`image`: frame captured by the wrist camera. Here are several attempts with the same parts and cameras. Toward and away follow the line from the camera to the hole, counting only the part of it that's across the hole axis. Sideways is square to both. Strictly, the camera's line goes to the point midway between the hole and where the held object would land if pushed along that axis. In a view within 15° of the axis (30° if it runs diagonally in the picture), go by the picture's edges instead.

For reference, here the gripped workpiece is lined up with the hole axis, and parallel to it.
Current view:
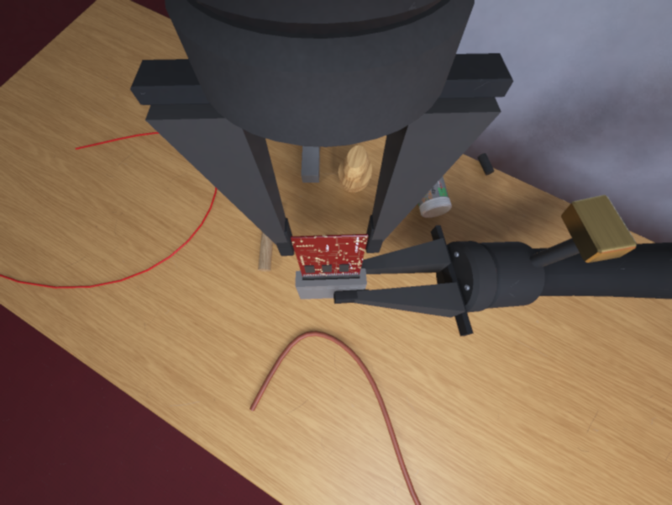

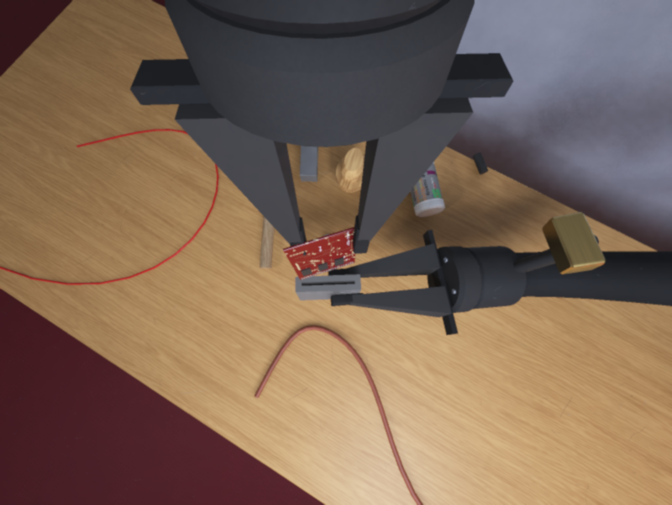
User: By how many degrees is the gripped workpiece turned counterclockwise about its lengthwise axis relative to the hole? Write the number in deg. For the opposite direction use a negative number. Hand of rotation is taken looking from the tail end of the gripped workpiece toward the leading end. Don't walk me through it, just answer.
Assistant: +16
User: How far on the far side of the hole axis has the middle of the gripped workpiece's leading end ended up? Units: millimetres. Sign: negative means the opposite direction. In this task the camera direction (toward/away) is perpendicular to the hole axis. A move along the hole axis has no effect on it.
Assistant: +4

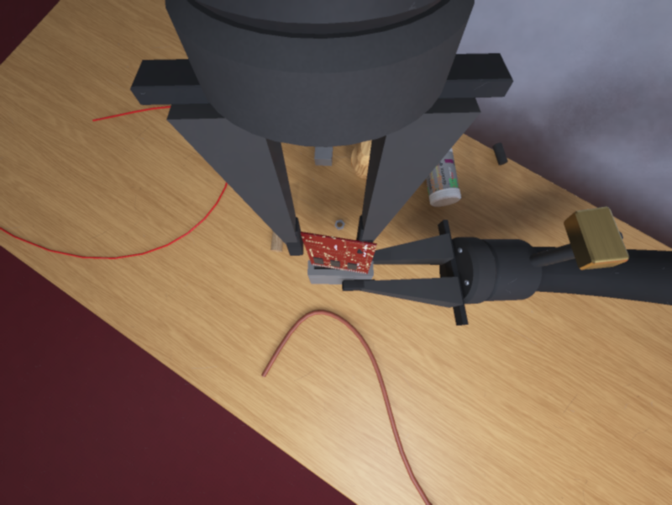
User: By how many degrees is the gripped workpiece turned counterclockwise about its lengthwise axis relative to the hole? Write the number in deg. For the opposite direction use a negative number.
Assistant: -10
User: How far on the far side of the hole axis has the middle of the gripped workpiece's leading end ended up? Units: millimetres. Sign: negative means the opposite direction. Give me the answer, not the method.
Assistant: -7

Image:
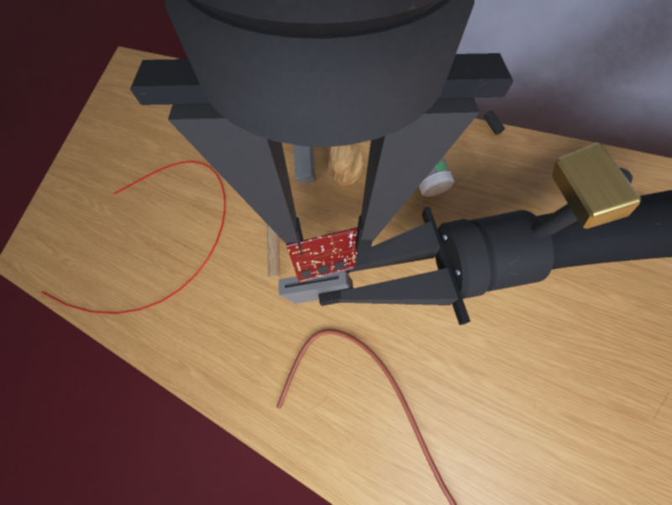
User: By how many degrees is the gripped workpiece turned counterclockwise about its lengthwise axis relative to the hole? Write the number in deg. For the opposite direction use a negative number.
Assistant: +10
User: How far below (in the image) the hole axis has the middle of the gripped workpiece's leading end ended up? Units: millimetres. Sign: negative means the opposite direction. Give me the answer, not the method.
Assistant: -3

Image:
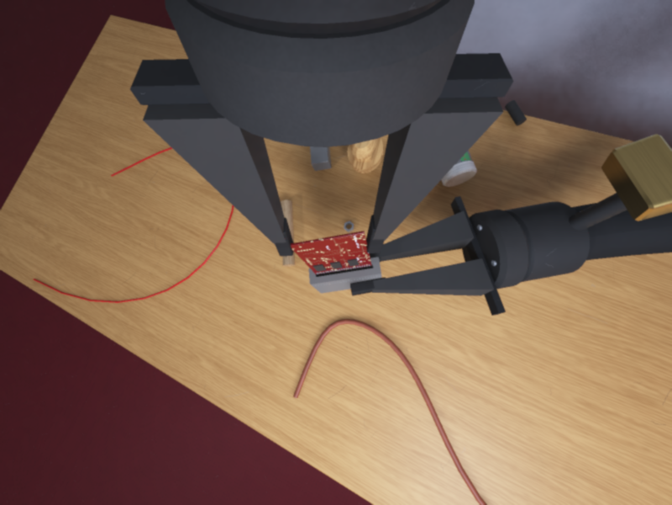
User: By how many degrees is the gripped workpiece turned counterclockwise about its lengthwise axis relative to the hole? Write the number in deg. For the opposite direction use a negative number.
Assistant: 0
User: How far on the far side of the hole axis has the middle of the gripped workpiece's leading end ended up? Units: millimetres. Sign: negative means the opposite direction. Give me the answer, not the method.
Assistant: +1

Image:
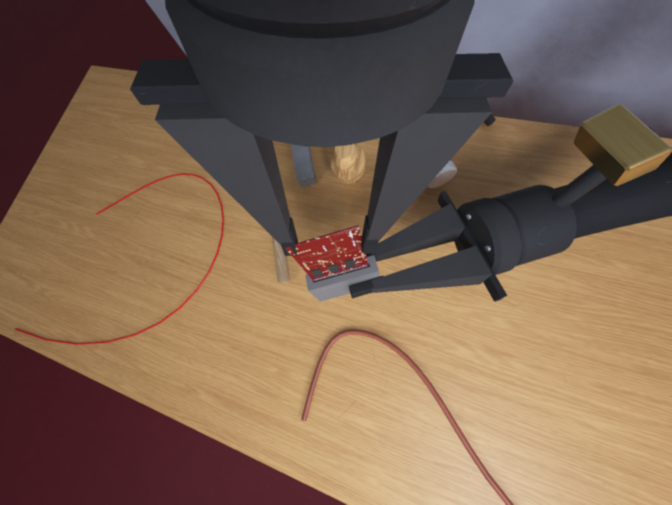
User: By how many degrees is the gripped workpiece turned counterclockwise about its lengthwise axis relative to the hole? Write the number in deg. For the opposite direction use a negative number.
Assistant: 0

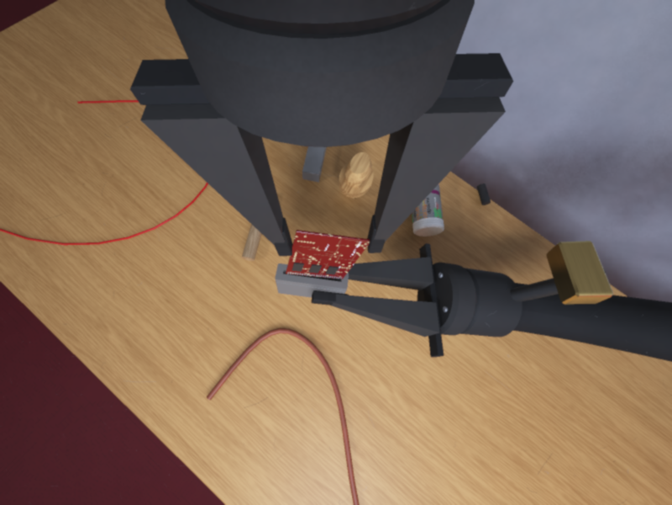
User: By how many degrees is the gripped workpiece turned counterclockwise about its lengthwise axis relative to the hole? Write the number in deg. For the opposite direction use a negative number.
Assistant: +6
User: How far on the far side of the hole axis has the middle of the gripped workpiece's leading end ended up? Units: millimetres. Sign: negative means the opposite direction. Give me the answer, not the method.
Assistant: -2

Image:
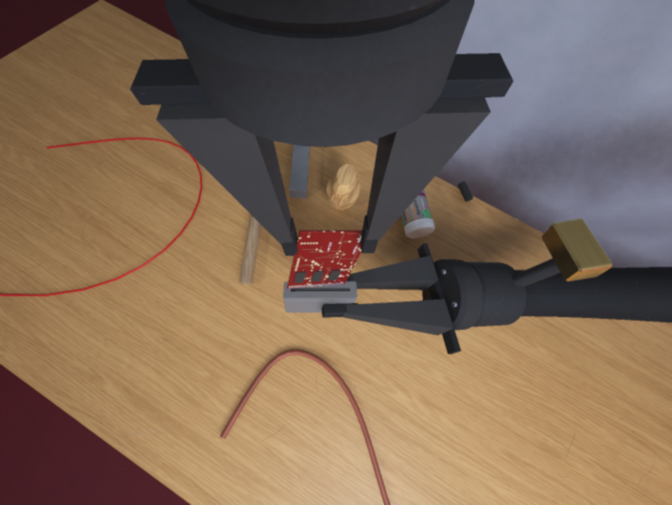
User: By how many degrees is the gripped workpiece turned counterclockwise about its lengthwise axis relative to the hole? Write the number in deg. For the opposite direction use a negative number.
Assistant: +9
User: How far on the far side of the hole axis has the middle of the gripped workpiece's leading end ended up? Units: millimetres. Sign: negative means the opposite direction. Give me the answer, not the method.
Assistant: 0
